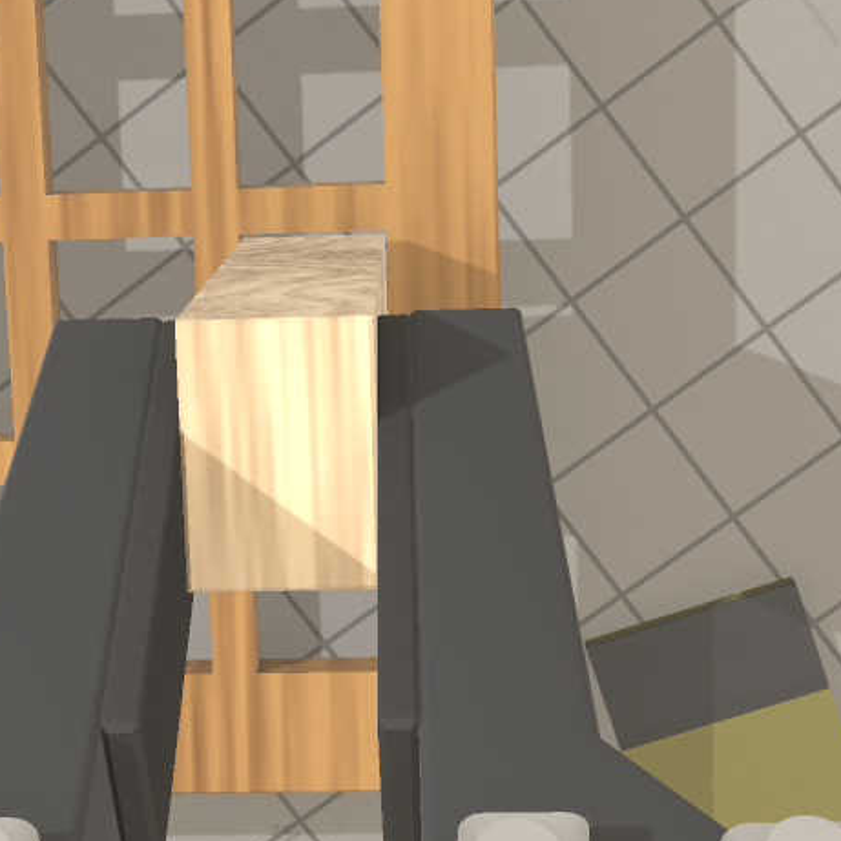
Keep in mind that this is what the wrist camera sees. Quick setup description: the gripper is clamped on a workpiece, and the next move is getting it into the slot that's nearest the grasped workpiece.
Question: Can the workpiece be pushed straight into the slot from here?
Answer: Yes. It's lined up and straight, so slide it straight in.
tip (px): [317, 334]
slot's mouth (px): [315, 334]
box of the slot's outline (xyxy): [238, 230, 392, 435]
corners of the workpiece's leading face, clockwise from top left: [243, 237], [384, 233], [390, 430], [251, 433]
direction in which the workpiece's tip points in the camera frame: [0.06, -0.15, 0.99]

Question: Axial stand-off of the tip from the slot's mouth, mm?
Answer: Can't tell exactly from nearly end-on: roughly 0 to 11 mm. A look from the side would settle it.
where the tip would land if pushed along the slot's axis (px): [318, 332]
